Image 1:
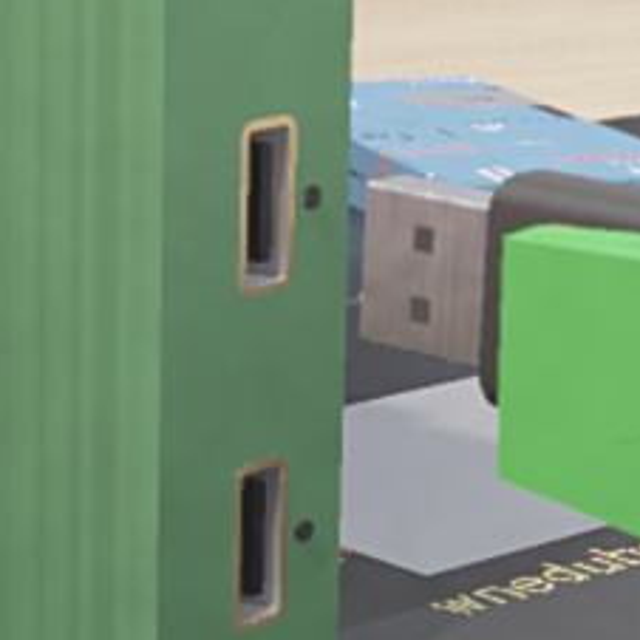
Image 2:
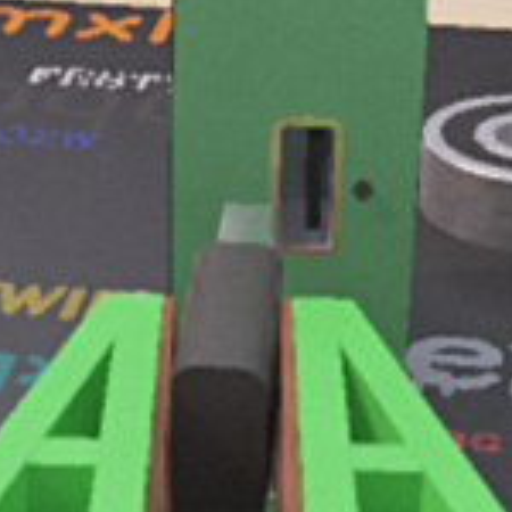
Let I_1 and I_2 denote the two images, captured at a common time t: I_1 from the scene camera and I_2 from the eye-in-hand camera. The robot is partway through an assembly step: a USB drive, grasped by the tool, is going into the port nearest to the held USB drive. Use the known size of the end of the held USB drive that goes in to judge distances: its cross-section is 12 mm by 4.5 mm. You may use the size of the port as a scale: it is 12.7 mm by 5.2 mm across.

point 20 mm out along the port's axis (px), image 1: (480,243)
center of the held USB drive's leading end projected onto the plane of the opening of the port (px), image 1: (225,228)
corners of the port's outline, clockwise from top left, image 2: (280,124), (336,126), (330,249), (276,247)
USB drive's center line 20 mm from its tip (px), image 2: (230,379)
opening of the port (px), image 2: (305,187)
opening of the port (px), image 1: (267,206)
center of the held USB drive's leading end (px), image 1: (380,256)

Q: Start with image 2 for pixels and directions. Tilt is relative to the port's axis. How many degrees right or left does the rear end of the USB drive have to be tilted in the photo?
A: 3° right.

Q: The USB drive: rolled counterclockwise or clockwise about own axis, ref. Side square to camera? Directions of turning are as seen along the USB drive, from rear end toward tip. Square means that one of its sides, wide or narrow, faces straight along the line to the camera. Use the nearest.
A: counterclockwise
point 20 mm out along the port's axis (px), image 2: (307,281)
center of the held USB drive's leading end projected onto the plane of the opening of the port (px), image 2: (251,196)
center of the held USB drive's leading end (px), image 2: (248,264)

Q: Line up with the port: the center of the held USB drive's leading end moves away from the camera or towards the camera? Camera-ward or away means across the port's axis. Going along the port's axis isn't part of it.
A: towards
